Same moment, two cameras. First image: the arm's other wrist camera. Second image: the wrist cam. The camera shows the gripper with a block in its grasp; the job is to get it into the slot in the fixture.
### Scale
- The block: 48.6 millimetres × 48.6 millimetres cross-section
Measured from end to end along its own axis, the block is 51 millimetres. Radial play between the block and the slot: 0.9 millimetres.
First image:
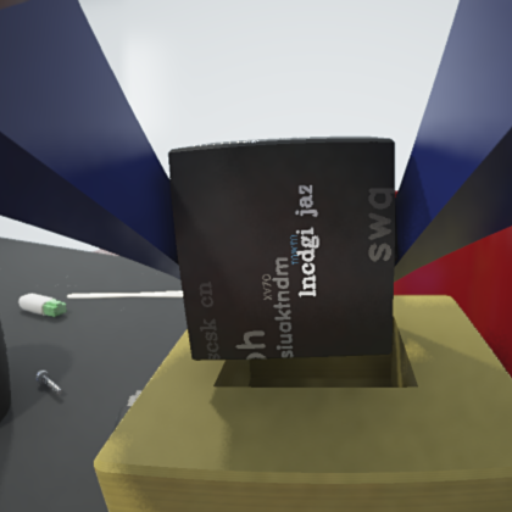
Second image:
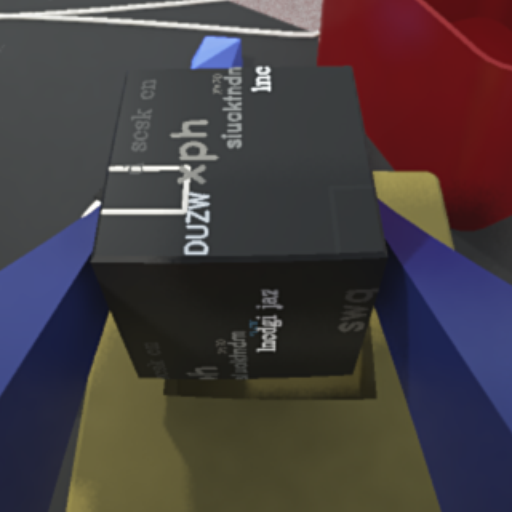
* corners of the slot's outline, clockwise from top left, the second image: (182, 229), (361, 233), (377, 399), (162, 395)
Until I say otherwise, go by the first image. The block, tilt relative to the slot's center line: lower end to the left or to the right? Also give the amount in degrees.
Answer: 1 degree right
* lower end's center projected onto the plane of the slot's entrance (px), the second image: (244, 305)
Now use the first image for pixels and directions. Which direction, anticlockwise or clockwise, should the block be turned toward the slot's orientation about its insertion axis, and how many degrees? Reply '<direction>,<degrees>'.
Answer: clockwise,2
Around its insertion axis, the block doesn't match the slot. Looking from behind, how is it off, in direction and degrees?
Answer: Counter-clockwise by 2°
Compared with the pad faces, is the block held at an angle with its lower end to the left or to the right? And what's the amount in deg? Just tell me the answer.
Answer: 1 degree right
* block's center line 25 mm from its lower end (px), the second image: (242, 231)
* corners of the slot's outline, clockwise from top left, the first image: (246, 317), (394, 316), (418, 387), (213, 386)
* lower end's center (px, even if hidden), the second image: (244, 289)
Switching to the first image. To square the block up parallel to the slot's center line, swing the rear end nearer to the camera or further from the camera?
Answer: further
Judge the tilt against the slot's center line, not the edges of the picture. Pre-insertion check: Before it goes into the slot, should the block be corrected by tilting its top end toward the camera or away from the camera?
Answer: Its top end should be tilted 2° away from the camera.
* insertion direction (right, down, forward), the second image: [-0.01, 0.74, 0.68]
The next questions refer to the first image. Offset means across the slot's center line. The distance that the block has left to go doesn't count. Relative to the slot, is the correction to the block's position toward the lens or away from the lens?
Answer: Toward the lens
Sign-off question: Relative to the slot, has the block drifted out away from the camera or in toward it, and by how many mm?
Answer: Out away from the camera, 1.5 mm
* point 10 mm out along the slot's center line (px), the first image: (317, 313)
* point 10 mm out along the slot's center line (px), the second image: (272, 288)
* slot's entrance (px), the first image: (317, 346)
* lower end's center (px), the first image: (293, 320)
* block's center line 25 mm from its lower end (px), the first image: (289, 235)
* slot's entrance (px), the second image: (271, 309)
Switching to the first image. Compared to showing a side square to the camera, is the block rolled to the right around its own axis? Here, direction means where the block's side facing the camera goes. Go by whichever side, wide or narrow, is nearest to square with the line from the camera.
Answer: no
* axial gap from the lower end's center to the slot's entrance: 7.5 mm
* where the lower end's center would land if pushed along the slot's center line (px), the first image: (294, 344)
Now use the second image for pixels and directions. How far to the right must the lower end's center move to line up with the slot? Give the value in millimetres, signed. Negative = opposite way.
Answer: +6.8
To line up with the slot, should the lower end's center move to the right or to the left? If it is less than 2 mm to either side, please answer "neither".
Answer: right
